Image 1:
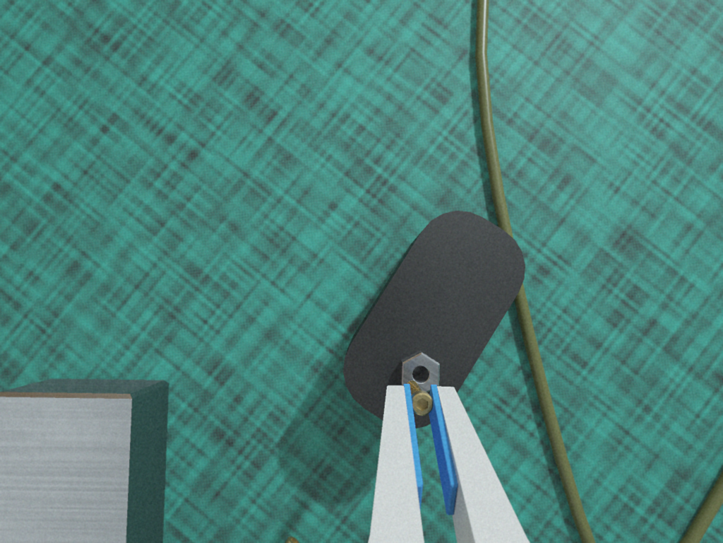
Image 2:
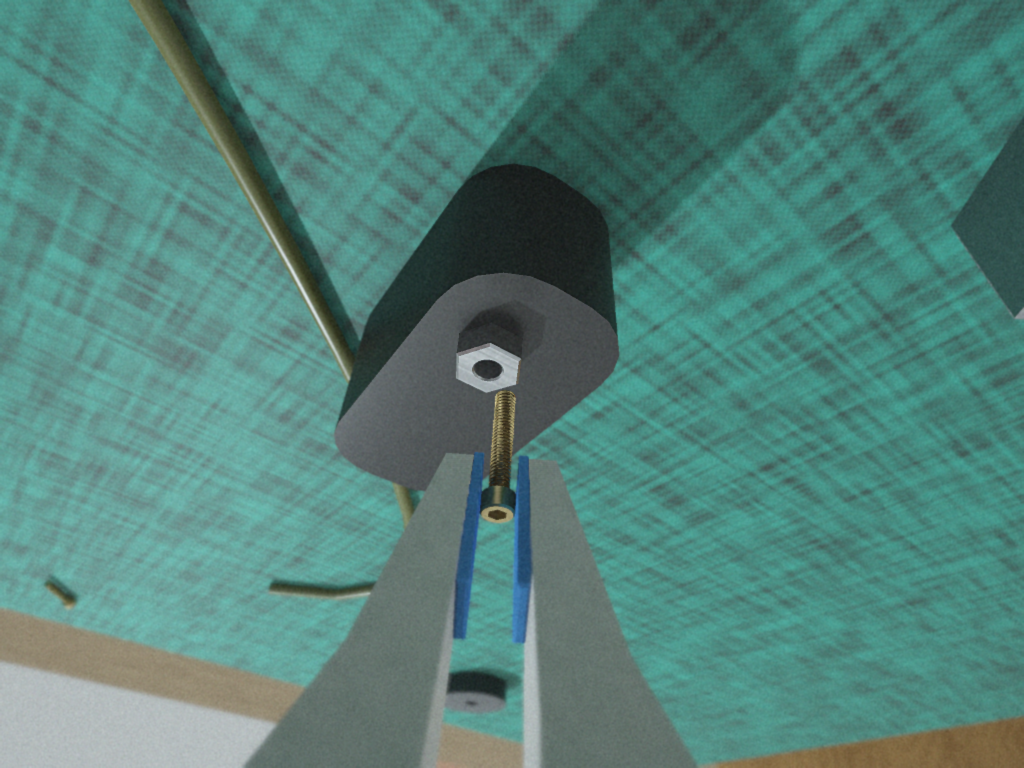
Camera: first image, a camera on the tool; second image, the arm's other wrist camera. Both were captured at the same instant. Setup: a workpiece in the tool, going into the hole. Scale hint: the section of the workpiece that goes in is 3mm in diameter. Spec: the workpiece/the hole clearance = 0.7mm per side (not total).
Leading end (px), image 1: [412, 386]
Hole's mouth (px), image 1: [420, 374]
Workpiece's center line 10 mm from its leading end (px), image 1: [416, 394]
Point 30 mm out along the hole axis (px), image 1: [440, 399]
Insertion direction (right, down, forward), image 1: [0.00, 0.06, 1.00]
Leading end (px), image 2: [505, 396]
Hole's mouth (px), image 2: [487, 370]
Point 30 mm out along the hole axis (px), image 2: [470, 545]
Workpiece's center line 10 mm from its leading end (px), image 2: [501, 451]
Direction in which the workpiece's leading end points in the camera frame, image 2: [0.05, -0.75, 0.66]
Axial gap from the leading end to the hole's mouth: 6.6 mm
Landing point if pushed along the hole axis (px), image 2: [507, 363]
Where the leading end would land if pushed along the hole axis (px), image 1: [409, 381]
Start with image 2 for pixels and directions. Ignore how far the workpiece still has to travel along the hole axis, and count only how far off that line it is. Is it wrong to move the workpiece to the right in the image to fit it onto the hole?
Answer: Yes
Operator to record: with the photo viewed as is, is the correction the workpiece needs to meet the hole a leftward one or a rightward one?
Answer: Leftward
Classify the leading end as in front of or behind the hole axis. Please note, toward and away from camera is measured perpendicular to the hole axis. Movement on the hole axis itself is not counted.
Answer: In front
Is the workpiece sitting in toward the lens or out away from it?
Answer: in
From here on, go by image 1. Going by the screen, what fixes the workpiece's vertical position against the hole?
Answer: Bring it higher
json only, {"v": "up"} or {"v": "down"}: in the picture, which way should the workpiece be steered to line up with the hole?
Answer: {"v": "up"}
